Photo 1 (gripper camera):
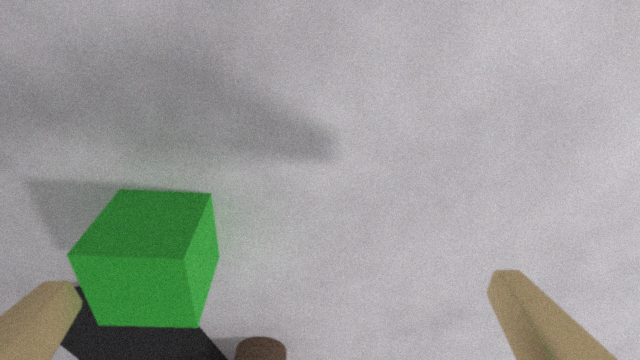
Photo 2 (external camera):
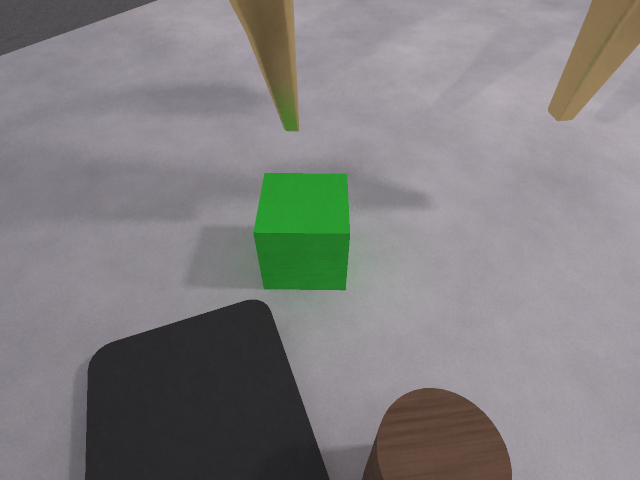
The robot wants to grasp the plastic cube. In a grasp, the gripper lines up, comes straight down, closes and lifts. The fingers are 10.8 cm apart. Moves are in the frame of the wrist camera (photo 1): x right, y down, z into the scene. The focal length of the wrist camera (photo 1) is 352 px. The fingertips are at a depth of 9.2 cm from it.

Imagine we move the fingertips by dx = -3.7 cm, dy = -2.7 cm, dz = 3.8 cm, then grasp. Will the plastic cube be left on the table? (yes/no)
yes

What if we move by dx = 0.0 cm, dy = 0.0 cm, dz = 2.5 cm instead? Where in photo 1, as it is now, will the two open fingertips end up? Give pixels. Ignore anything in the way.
(128, 268) and (454, 260)

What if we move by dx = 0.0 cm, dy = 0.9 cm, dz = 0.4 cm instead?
(86, 318) and (482, 308)

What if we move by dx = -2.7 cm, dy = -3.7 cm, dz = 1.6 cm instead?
(25, 155) and (375, 147)

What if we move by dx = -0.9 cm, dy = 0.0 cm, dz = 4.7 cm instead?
(135, 253) and (409, 247)
